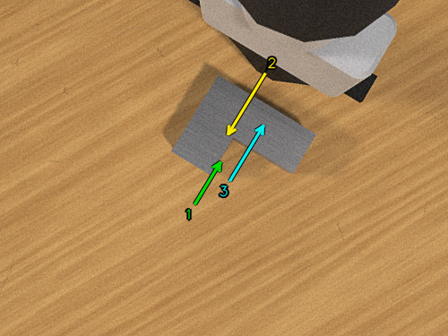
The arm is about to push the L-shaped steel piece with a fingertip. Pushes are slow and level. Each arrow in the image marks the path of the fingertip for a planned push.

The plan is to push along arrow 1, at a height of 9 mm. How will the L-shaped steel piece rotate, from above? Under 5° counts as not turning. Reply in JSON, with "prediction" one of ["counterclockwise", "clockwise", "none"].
{"prediction": "none"}
